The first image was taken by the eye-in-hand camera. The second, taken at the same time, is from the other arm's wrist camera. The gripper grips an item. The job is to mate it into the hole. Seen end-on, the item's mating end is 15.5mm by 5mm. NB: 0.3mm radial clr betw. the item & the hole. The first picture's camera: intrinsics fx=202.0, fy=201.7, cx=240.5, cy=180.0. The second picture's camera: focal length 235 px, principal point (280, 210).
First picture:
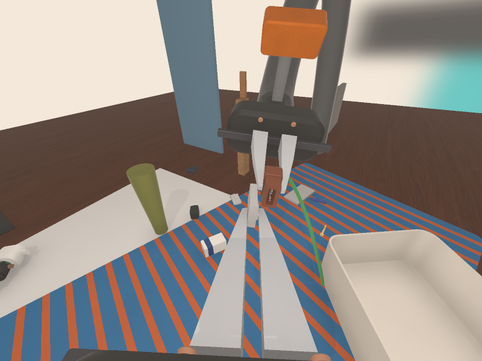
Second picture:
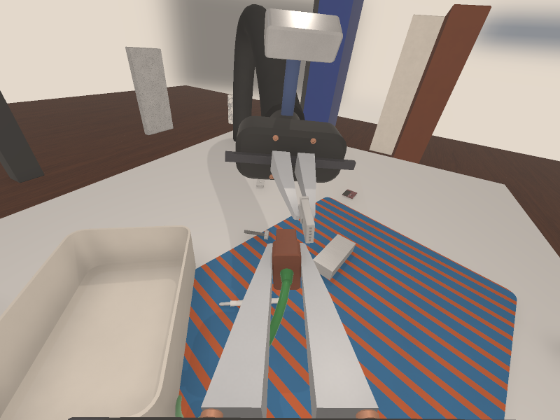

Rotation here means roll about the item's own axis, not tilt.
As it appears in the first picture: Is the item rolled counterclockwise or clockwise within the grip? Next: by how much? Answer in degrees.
clockwise, 8 degrees
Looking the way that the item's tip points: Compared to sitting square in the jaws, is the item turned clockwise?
yes
